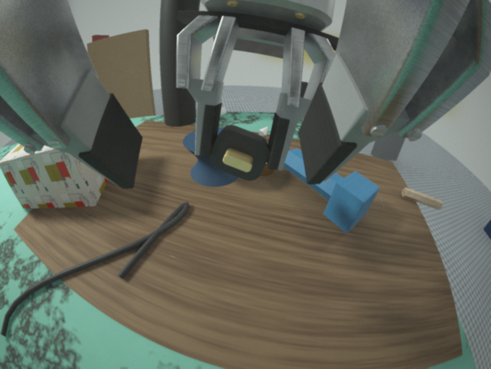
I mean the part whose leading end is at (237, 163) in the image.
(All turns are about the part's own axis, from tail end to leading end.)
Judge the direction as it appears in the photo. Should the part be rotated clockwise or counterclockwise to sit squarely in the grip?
counterclockwise
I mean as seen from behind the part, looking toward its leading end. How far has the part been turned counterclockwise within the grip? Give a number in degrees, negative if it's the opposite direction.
12
